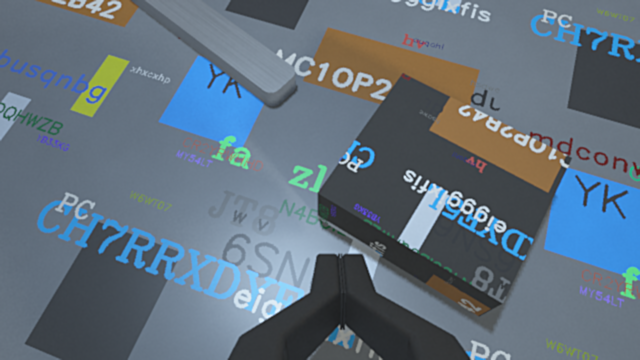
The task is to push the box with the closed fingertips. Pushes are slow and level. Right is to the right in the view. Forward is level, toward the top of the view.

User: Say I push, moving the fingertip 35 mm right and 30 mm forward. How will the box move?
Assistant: It slides along with almost no turn.

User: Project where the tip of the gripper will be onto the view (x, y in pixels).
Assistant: [431, 192]
